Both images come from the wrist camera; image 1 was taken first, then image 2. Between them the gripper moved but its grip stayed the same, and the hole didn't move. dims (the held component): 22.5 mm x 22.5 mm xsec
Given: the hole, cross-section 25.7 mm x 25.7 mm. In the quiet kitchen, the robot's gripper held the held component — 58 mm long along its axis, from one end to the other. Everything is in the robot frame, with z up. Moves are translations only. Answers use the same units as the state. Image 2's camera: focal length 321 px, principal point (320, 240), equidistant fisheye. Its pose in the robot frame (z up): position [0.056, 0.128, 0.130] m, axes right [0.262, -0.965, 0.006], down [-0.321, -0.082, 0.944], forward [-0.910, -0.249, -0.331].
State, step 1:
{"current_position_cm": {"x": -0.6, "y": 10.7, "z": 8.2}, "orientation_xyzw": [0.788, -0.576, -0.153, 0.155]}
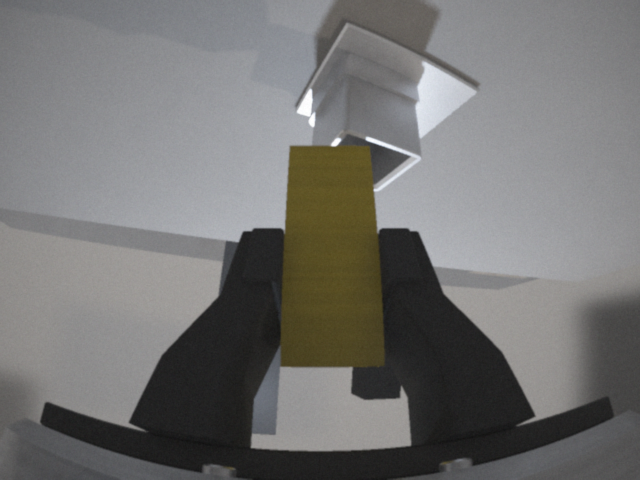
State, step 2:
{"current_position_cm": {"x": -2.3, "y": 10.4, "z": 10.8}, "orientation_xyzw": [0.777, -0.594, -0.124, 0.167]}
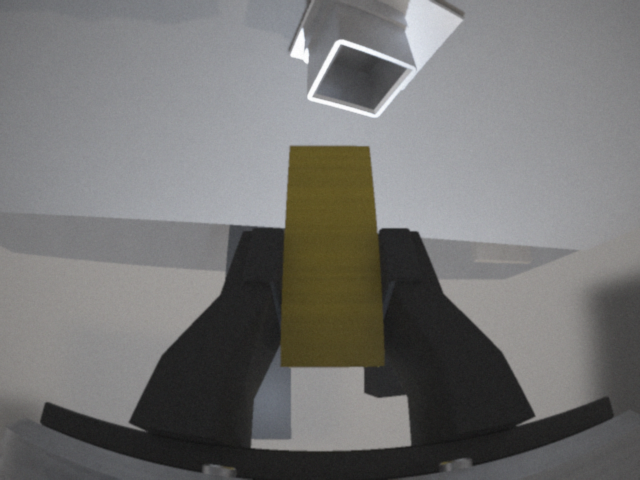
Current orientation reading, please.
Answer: [0.777, -0.594, -0.124, 0.167]
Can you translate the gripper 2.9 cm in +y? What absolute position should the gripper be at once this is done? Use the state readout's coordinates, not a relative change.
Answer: {"x": -2.3, "y": 13.3, "z": 10.8}
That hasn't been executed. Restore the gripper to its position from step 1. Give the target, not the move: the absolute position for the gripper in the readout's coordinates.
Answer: {"x": -0.6, "y": 10.7, "z": 8.2}
